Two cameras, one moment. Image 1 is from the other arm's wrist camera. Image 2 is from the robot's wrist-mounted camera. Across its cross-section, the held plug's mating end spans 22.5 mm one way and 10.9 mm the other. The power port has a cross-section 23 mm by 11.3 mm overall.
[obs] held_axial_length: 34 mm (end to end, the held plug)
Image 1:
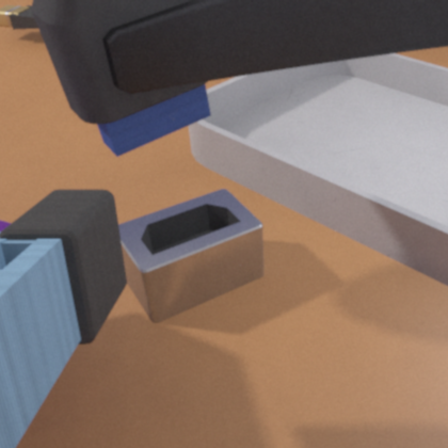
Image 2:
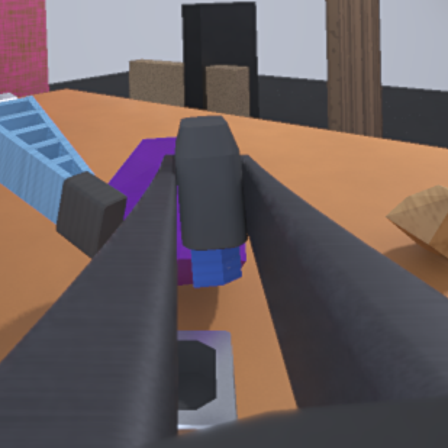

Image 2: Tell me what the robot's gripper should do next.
Tilt the held plug's upper end 3 degrees to the right and 6 degrees nearer to the camera, pivoting on its leading end. Roll it 4 degrees clockwise, as seen from its upper end. Move the held plug 6 mm to the left and 2 mm nearer to the camera. Then push it straight in.
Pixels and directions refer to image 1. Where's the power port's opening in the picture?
(187, 225)
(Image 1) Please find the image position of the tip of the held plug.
(154, 125)
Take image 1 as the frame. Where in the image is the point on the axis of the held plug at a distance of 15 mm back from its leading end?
(136, 59)
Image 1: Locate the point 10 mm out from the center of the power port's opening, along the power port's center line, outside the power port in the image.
(182, 190)
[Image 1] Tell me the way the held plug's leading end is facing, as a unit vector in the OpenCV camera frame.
[0.05, 0.68, 0.73]
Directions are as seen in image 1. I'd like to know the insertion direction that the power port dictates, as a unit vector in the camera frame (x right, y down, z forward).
[-0.01, 0.76, 0.65]
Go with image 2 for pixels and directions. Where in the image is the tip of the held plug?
(215, 265)
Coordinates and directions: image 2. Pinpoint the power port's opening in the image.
(191, 372)
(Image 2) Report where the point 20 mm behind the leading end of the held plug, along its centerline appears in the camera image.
(207, 179)
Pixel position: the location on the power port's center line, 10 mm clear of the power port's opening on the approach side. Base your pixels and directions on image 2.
(190, 329)
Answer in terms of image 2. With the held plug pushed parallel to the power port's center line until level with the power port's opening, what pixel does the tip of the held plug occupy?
(218, 366)
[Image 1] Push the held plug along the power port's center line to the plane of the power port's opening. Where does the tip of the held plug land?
(169, 215)
